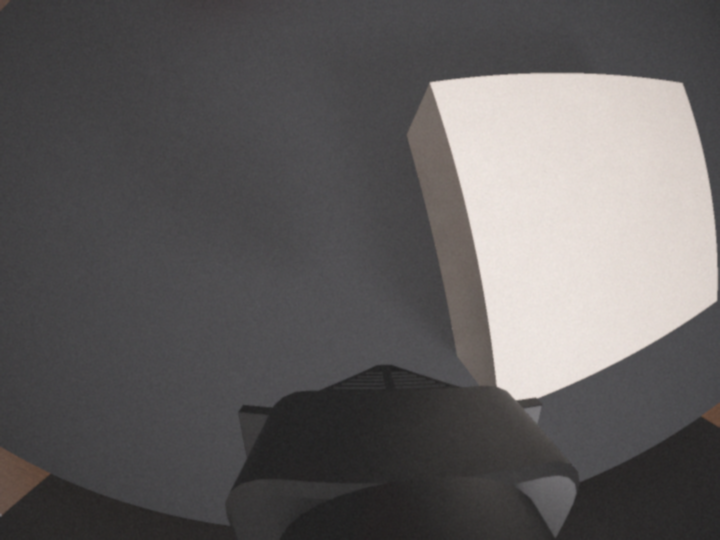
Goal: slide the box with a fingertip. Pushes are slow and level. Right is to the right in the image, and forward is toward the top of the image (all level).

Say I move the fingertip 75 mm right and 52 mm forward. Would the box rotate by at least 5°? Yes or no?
No

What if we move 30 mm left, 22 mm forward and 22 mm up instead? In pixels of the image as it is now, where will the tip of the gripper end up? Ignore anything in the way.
[313, 341]

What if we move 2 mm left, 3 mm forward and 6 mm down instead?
[380, 361]

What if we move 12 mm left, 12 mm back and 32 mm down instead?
[359, 368]

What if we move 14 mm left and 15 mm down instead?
[355, 360]
